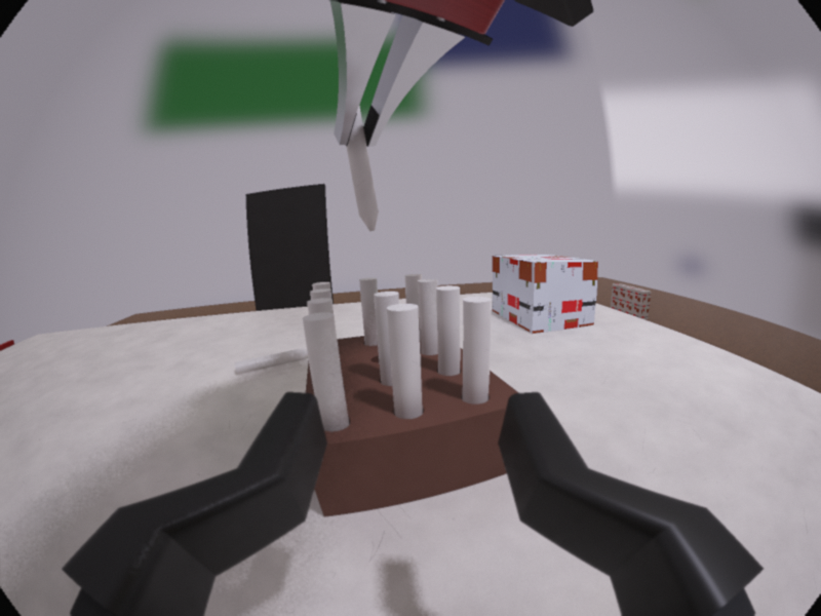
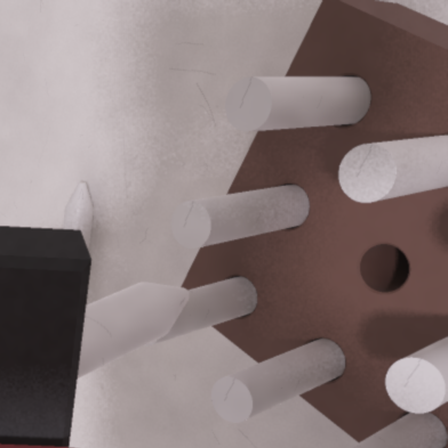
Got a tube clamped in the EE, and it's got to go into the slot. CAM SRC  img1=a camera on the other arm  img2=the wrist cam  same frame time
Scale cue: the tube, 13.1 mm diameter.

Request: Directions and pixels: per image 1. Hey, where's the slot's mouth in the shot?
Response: (381, 358)
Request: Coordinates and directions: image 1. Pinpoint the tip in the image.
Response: (372, 231)
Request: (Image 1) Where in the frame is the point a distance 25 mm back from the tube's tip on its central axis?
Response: (365, 193)
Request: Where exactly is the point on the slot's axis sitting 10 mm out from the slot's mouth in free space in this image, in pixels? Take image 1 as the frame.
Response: (380, 344)
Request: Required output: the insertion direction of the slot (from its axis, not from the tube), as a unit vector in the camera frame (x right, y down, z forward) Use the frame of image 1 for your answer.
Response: [0.05, 0.97, 0.24]
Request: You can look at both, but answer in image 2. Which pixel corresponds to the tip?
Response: (183, 294)
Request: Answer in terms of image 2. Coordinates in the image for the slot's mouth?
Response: (383, 268)
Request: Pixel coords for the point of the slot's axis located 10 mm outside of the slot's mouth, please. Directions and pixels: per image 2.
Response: (366, 273)
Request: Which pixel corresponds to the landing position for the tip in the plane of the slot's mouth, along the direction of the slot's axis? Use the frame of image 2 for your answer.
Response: (358, 246)
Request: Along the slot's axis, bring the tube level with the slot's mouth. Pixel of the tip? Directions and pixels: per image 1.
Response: (380, 353)
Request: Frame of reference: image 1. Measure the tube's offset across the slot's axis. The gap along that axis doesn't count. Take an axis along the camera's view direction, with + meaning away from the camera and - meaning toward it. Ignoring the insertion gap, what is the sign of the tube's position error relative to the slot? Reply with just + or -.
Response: +
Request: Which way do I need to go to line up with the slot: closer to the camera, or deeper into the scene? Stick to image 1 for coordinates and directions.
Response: Closer to the camera.
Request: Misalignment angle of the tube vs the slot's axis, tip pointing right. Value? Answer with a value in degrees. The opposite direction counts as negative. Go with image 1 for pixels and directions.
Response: 8
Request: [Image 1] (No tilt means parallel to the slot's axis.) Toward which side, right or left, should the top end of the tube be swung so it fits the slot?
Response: right
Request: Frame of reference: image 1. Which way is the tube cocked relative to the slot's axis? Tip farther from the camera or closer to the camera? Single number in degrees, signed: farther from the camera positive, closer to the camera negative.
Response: 3
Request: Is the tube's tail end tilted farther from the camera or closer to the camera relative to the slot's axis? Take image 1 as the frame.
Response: Closer
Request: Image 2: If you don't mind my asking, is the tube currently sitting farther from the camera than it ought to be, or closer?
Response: farther
